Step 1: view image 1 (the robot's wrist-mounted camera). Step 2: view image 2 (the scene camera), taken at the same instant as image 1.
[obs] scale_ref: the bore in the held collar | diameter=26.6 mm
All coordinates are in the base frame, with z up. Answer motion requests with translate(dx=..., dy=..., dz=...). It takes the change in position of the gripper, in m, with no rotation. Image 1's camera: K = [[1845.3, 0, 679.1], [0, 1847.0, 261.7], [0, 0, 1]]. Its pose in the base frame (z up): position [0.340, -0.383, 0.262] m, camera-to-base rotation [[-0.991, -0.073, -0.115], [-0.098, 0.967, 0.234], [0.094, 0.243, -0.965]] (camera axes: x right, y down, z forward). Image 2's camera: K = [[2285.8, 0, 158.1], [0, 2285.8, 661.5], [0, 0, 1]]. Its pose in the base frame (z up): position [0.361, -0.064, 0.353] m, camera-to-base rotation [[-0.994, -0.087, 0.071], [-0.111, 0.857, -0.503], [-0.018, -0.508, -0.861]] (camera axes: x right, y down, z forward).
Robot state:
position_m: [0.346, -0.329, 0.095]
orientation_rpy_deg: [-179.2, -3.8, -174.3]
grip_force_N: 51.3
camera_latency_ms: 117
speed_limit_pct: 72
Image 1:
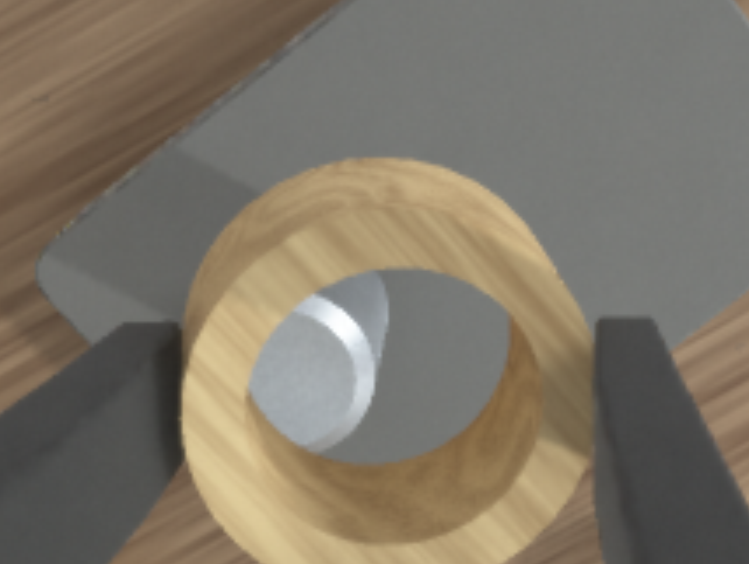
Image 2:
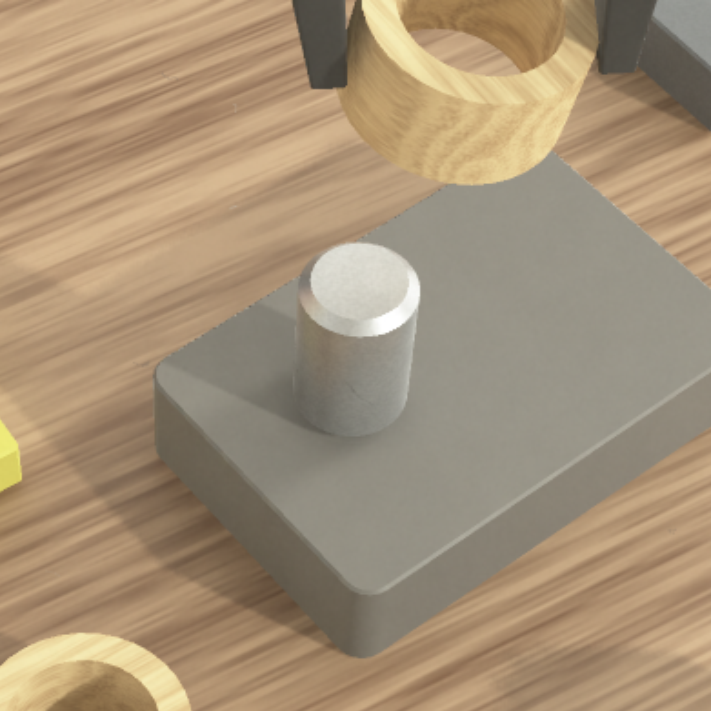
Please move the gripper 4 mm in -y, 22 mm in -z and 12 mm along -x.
translate(dx=-0.012, dy=-0.004, dz=-0.022)
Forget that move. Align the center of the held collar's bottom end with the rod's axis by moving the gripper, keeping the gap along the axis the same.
translate(dx=0.012, dy=0.015, dz=0.000)
